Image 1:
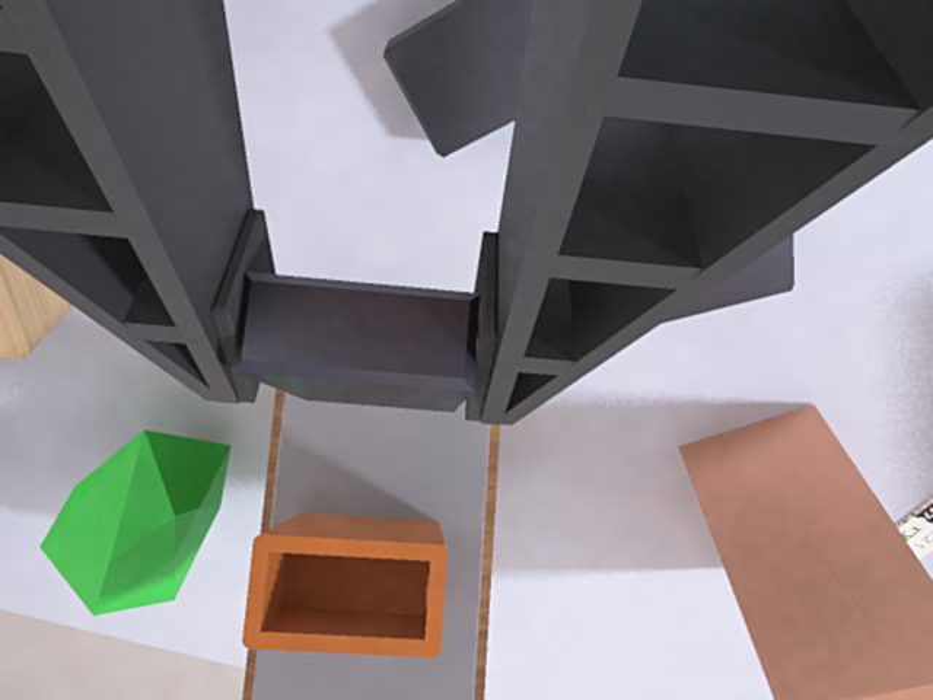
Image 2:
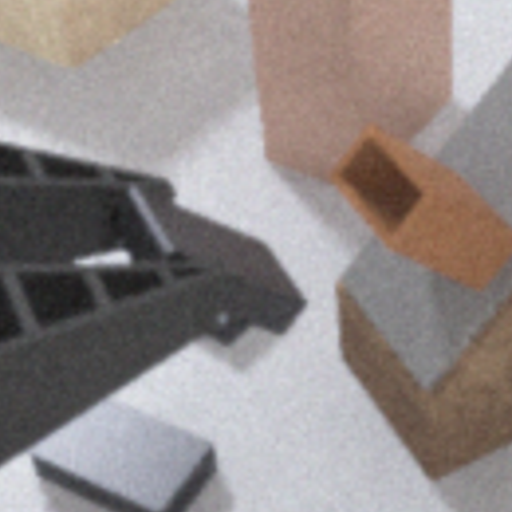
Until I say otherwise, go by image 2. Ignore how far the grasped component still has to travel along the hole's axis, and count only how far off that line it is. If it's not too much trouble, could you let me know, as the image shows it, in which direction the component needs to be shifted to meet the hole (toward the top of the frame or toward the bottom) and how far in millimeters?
Toward the top of the frame, 35.3 mm

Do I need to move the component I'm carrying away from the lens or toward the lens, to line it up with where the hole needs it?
I need to move it toward the lens.
